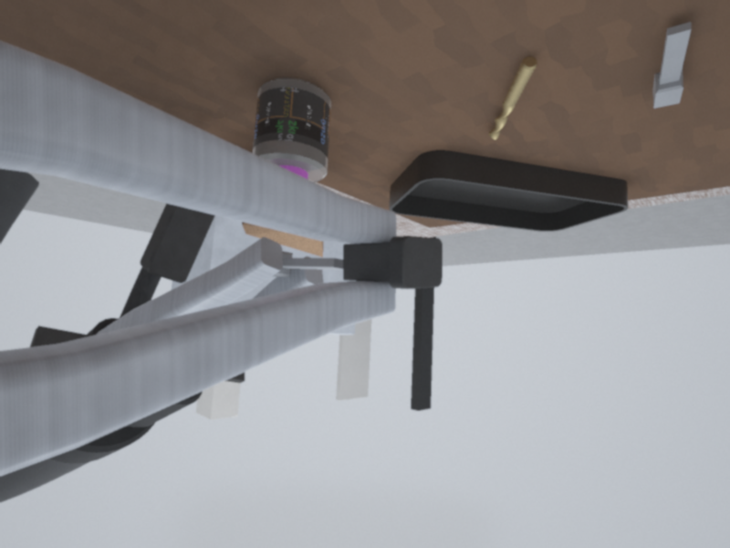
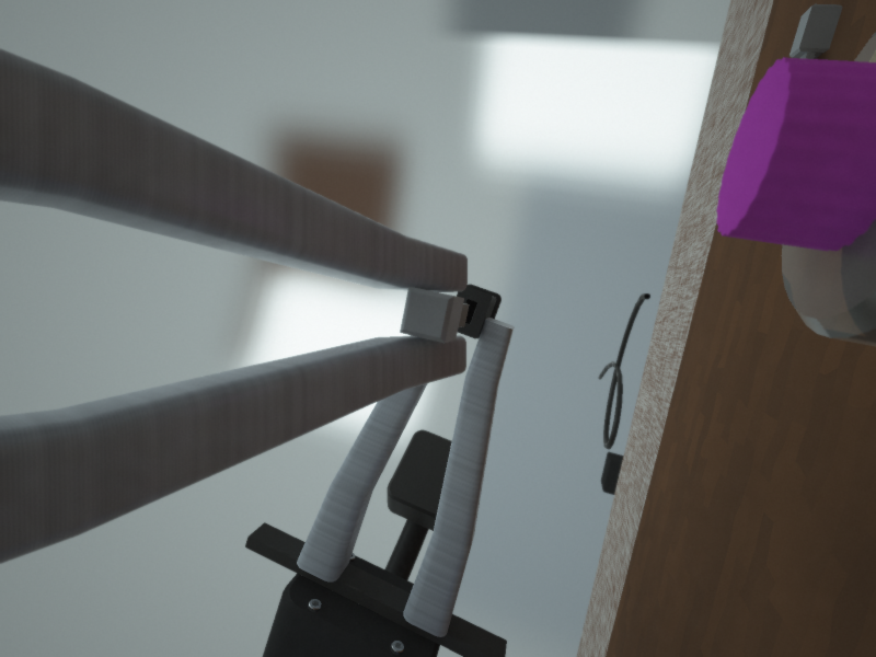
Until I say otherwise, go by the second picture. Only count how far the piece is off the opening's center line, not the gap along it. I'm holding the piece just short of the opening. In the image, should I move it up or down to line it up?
up
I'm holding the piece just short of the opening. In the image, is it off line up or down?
down
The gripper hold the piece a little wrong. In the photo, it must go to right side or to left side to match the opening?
Right side
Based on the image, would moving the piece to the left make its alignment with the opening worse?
Yes
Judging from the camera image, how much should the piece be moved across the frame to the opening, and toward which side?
1.1 mm toward the right
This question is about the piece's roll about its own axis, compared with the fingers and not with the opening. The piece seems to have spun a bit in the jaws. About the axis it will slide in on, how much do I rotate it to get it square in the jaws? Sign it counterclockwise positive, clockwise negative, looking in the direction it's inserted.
11°
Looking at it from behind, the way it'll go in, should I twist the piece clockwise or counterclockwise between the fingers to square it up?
counterclockwise
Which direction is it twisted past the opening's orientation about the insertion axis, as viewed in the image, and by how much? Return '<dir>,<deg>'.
counterclockwise,8
